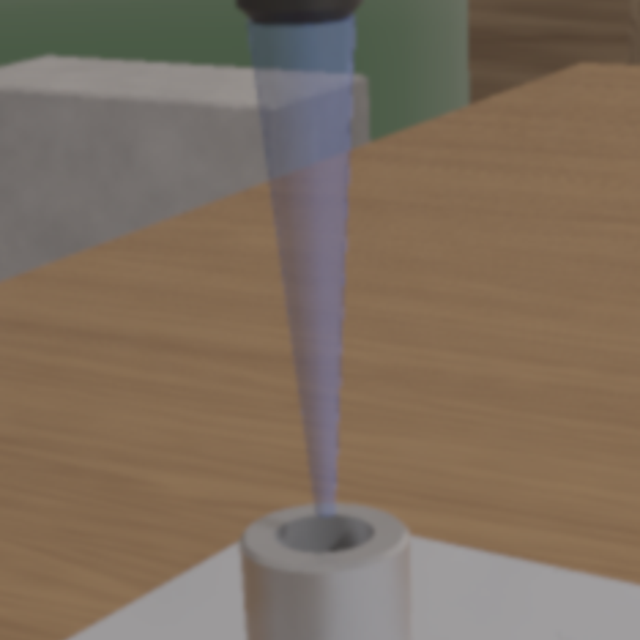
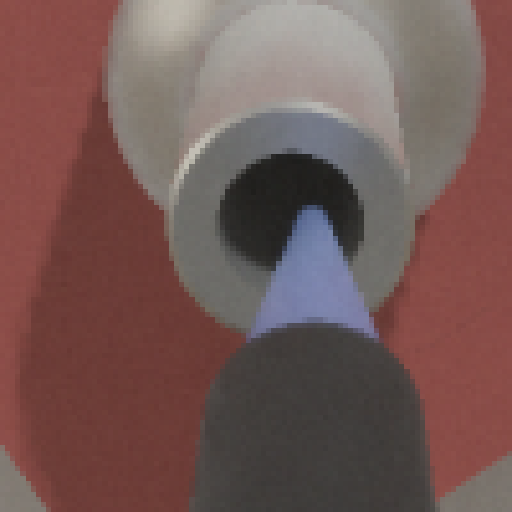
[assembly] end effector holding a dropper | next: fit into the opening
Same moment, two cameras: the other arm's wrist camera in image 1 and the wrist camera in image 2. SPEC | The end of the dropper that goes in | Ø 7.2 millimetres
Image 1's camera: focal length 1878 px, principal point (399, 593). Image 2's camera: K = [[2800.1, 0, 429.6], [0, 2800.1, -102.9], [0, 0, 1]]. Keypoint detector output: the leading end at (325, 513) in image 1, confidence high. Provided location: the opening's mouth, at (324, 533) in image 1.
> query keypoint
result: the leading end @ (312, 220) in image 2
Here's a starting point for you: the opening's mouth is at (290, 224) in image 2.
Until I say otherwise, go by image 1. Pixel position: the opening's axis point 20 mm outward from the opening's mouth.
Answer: (311, 272)

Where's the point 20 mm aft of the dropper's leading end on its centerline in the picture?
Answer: (312, 247)

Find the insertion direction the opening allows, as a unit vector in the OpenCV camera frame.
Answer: [0.03, 0.91, 0.41]

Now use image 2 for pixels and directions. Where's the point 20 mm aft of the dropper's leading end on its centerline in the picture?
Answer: (312, 320)

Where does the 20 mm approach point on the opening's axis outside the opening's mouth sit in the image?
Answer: (287, 323)

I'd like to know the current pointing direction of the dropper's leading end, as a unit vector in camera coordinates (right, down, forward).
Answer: [-0.04, -0.10, 0.99]

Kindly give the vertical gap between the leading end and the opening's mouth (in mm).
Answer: 2.1

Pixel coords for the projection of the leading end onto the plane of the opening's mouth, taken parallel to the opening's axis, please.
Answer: (312, 211)

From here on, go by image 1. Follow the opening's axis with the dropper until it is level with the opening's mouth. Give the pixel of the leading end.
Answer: (326, 539)

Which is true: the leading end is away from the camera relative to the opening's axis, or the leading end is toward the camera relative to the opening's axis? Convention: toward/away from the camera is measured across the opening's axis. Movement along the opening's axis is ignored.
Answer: Toward

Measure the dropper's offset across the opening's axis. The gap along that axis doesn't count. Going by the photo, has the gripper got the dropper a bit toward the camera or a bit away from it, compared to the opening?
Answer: A bit toward the camera, 1.3 mm.
